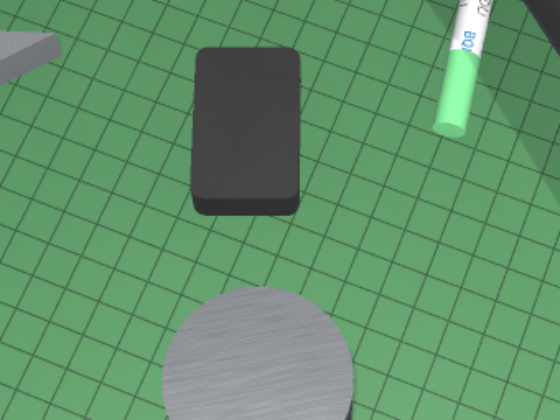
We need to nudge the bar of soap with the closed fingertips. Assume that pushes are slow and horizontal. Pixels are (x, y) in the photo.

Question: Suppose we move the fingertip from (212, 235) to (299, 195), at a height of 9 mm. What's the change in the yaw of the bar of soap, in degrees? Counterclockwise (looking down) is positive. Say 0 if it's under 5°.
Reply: 18
